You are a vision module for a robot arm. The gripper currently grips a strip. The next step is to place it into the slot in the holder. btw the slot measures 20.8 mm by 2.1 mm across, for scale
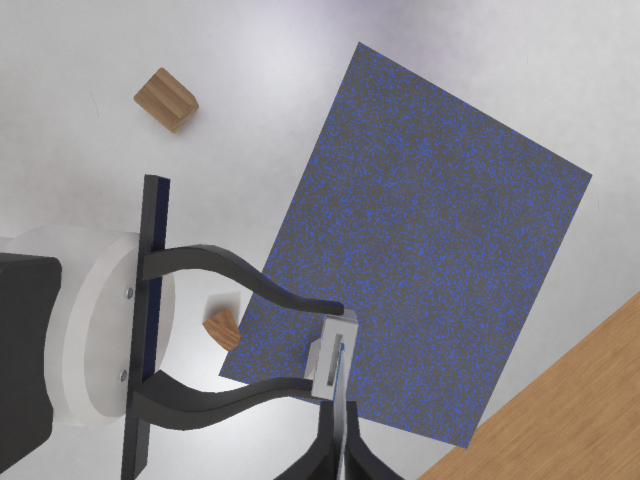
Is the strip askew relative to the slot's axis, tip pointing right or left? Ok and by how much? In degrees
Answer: 0 degrees
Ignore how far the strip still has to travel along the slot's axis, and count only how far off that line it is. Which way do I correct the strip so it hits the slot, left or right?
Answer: left
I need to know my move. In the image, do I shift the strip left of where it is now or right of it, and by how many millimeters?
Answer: Left of it, 1.3 mm
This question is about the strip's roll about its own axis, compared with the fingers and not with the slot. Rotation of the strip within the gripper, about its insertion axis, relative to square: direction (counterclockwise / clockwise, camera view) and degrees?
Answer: clockwise, 9°
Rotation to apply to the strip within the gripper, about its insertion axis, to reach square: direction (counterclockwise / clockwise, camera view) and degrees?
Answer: counterclockwise, 9°
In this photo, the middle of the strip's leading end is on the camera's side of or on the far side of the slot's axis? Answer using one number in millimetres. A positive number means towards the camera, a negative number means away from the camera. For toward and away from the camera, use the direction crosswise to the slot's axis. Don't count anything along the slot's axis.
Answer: 6.0
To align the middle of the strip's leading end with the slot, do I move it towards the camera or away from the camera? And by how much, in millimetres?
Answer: Away, 6.0 mm
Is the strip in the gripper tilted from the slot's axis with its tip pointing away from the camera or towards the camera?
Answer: Towards
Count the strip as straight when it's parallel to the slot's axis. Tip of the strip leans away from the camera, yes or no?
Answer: No
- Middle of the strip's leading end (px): (338, 367)
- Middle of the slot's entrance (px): (334, 360)
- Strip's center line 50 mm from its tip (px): (338, 467)
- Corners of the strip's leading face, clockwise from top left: (341, 338), (344, 339), (335, 395), (332, 395)
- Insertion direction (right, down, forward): [0.04, -0.05, 1.00]
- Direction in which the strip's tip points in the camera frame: [0.05, -0.08, 1.00]
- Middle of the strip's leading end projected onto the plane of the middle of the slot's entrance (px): (338, 345)
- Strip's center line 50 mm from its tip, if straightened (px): (339, 458)
